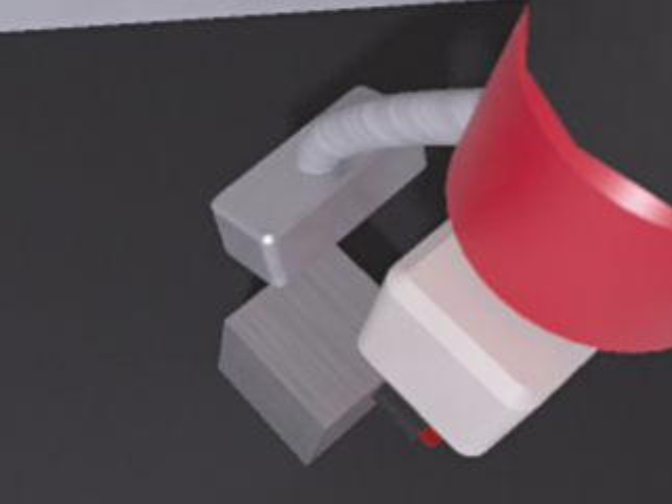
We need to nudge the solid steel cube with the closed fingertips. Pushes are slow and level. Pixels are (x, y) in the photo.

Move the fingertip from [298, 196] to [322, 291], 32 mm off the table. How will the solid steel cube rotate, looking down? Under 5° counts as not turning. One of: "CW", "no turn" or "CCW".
CW
